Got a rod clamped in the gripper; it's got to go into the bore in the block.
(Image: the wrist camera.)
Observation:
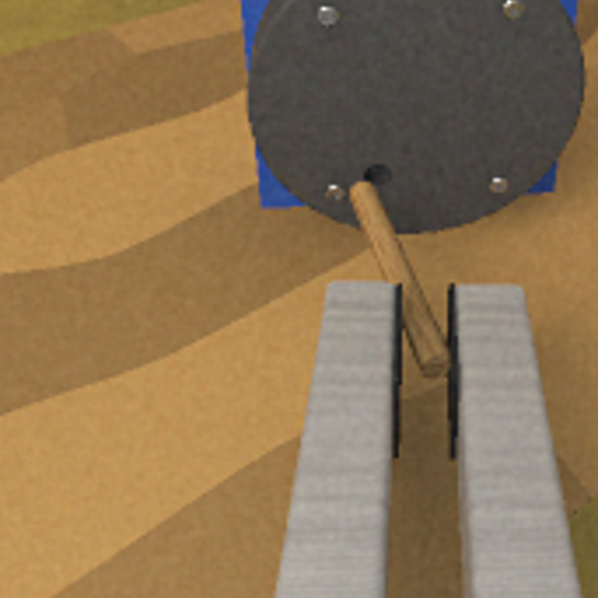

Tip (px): x=362, y=192
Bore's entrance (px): x=378, y=175
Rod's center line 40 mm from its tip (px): x=420, y=326
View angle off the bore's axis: 37°
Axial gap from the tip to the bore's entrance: 0.0060 m
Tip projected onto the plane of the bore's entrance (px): x=360, y=175

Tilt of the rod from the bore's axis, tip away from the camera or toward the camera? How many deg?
Toward, 1°

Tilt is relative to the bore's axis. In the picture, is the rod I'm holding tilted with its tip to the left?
Yes

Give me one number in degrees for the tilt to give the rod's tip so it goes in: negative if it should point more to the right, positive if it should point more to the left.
-12°
